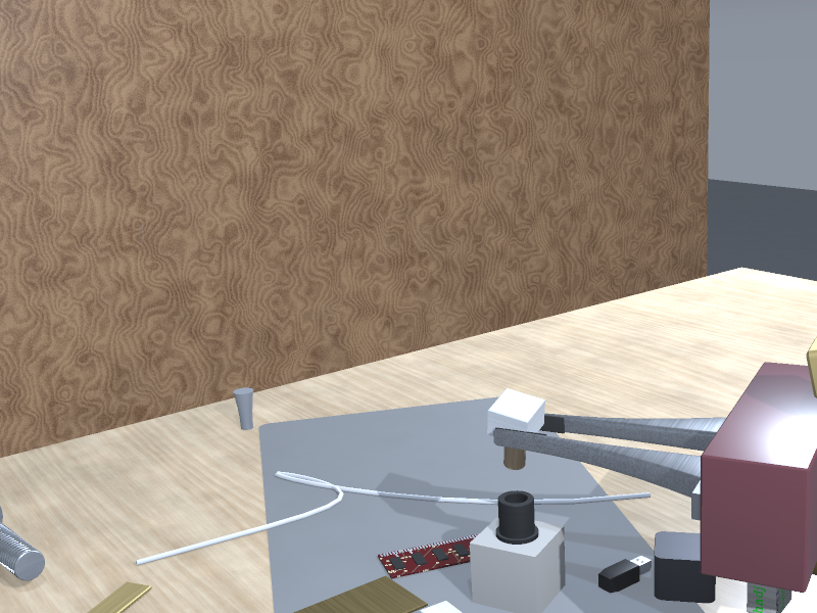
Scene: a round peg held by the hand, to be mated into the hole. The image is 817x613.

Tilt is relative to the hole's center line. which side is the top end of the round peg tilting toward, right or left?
right
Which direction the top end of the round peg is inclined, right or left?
It is inclined to the right.
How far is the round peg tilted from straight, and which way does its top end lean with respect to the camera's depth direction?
15.6 degrees, top end toward the camera
